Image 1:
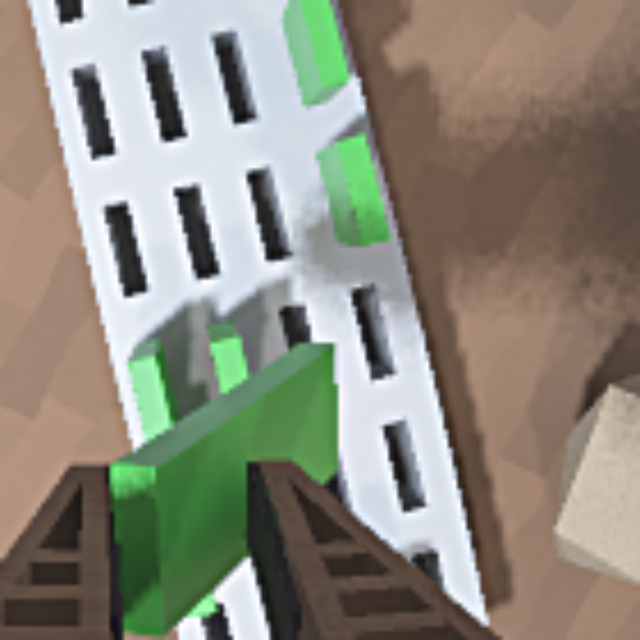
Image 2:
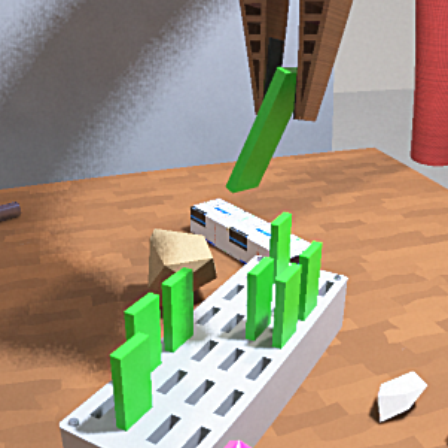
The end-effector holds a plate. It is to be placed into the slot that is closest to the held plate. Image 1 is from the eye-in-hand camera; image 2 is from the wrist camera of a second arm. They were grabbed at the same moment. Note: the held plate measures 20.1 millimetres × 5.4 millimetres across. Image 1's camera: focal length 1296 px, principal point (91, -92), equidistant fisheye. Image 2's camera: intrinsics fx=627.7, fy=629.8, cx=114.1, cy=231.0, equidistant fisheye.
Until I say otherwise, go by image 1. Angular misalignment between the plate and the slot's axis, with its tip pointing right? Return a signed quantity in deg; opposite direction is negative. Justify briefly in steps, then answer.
Tip at (320, 406)
50 mm back along its center line: (192, 509)
If it were straight, that would be at (365, 464)
The difference has a component of 170.2 px left
At about 8.71 px/mm, that's 170.2 / 8.71 = 19.5 mm
Its back end leans asin(19.5 / 50) = 23° that way, so its tip points right
So: 23
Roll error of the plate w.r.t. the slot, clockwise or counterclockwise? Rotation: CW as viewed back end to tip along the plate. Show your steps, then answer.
Across its tip, its midline runs from (319, 342) to (321, 468)
Matched to the slot, that would run from (305, 343) to (335, 467)
So it's rolled about 13° clockwise
So: clockwise
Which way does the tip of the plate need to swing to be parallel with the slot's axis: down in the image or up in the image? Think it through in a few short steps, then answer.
Tip at (320, 406)
50 mm back along its center line: (192, 509)
If it were straight, that would be at (365, 464)
The difference has a component of 48.6 px down in the image
At about 8.3 px/mm, that's 48.6 / 8.3 = 5.9 mm
Its back end leans asin(5.9 / 50) = 7° that way, so its tip points up in the image
So: down
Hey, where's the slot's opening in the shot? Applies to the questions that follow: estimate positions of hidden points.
(302, 351)
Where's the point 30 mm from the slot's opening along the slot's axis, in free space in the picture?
(316, 366)
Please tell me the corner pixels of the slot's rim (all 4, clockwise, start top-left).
(277, 308), (304, 302), (326, 393), (299, 400)
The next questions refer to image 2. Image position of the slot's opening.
(233, 323)
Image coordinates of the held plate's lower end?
(241, 187)
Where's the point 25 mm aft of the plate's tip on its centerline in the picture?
(261, 144)
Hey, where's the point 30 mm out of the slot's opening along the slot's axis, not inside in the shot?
(233, 274)
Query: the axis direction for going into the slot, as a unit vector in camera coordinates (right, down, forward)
[0.07, 0.91, 0.40]
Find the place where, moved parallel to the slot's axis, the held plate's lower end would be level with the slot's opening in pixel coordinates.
(239, 325)
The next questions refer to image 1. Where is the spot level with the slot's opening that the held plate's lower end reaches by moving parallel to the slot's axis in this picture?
(282, 356)
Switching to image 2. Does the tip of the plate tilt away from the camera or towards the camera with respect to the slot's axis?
away
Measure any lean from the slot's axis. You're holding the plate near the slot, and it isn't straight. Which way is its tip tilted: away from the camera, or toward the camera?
away
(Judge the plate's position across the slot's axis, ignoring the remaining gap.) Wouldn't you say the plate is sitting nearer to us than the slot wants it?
Yes
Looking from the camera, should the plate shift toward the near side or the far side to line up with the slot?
Far side
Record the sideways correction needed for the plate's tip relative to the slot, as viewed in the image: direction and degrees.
Right, 22°
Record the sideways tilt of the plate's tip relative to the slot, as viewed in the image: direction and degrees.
Left, 22°
